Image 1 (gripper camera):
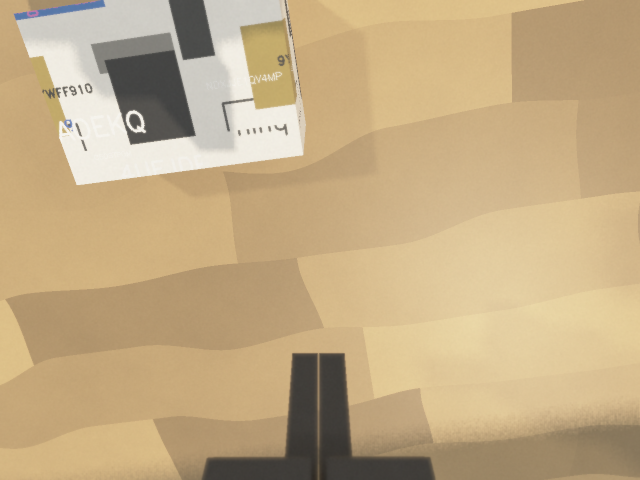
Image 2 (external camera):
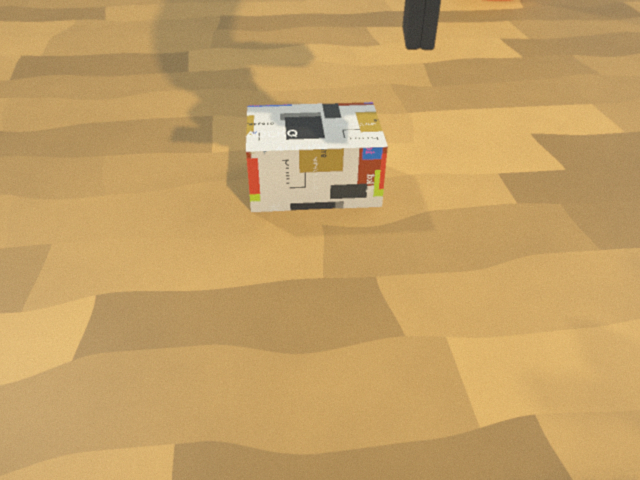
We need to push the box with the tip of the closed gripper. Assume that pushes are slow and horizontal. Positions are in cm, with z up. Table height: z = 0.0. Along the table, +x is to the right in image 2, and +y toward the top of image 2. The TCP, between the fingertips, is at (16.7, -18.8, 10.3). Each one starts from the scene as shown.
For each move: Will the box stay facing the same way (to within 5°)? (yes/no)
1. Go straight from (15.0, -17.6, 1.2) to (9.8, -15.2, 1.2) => no
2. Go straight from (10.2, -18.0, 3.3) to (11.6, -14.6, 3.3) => no
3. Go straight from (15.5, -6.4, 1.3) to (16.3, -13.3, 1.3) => no
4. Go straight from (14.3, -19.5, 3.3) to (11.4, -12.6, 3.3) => no
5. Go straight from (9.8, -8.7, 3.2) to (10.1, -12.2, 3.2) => no
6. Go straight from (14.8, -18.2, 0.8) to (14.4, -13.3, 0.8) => no
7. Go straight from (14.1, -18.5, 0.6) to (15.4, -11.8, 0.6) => no
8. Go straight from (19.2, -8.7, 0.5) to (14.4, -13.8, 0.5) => no
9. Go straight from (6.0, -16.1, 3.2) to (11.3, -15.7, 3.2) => no
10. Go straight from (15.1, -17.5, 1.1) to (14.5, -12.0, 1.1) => no
